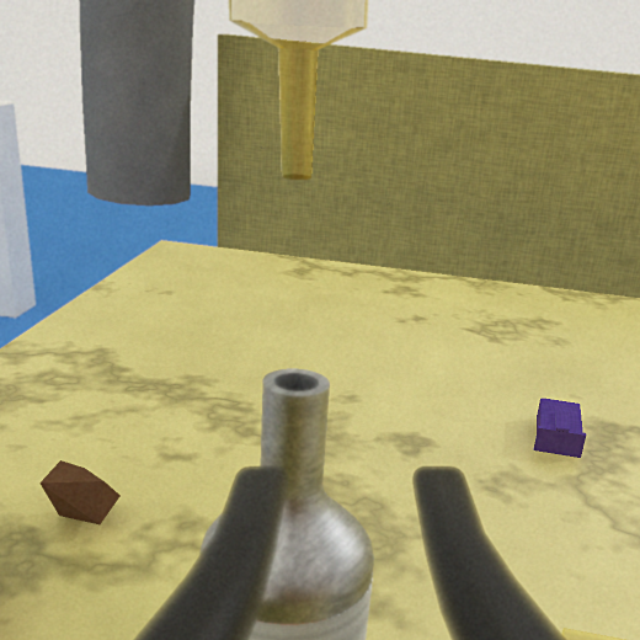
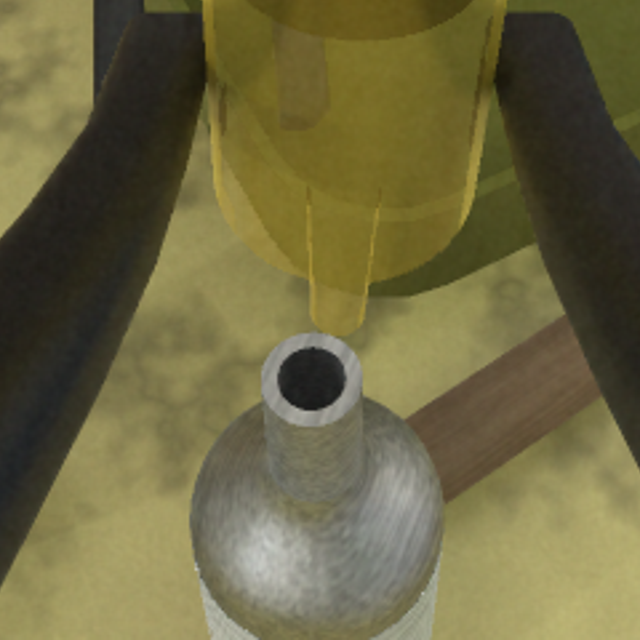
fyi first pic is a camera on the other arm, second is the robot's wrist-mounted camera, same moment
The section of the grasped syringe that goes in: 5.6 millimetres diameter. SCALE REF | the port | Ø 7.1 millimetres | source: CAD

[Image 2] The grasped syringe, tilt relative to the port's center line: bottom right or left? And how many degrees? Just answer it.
2 degrees left
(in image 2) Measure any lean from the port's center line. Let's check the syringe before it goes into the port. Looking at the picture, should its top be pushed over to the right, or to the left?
Left
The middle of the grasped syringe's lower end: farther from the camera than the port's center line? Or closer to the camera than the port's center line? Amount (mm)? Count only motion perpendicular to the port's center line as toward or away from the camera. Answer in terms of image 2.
9.2 mm closer
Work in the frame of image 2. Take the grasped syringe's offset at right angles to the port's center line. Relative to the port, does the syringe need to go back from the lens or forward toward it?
Back from the lens, 9.2 mm.
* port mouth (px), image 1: (296, 381)
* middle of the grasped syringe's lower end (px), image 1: (296, 177)
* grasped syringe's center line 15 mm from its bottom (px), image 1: (298, 67)
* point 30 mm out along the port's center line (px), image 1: (306, 185)
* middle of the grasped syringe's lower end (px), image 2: (337, 312)
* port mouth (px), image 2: (311, 378)
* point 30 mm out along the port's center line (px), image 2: (305, 215)
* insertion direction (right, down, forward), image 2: [-0.01, 0.68, 0.73]
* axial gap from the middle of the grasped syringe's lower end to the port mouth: 29.3 mm
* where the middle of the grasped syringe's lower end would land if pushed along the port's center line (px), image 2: (339, 463)
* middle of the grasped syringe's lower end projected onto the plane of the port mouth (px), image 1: (288, 358)
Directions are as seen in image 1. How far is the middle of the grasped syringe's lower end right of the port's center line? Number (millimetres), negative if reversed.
-1.5
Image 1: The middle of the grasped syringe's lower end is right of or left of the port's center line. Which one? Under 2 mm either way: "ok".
ok
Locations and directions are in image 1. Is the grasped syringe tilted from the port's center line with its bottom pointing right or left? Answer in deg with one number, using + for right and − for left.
2
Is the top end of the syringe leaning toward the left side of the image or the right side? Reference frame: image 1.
Left side
